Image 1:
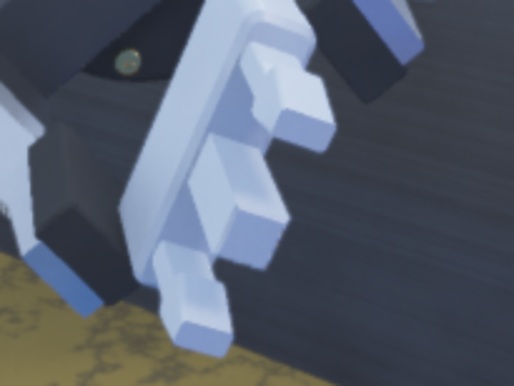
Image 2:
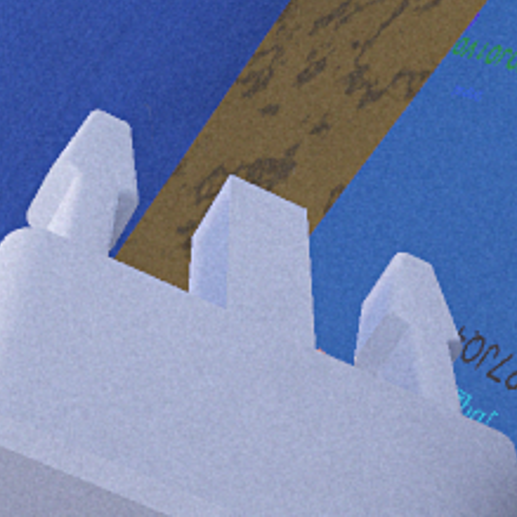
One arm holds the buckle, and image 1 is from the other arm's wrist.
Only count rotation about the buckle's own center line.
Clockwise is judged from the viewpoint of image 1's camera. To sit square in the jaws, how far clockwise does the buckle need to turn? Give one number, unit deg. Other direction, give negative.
28.2
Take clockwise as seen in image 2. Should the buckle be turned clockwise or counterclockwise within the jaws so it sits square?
Counterclockwise
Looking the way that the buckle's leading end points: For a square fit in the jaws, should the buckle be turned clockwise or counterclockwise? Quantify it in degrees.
Counterclockwise, 28.2 degrees
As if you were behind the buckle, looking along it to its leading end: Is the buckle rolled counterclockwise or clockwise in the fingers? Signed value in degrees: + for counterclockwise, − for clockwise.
-28.2
